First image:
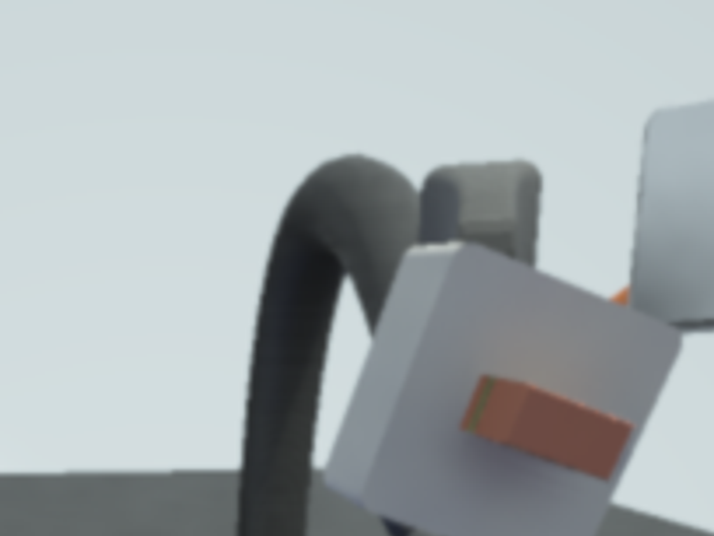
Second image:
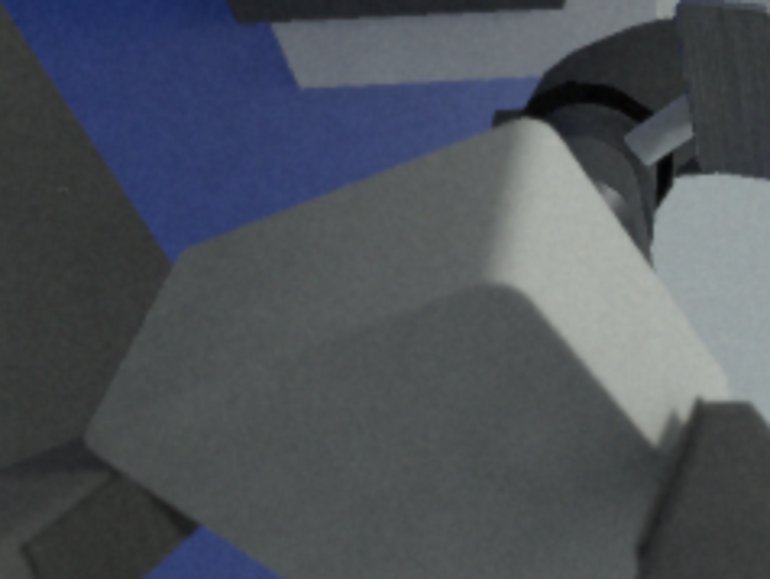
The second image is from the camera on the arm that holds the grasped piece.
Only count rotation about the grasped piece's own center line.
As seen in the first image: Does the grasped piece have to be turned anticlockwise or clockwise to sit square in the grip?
Anticlockwise
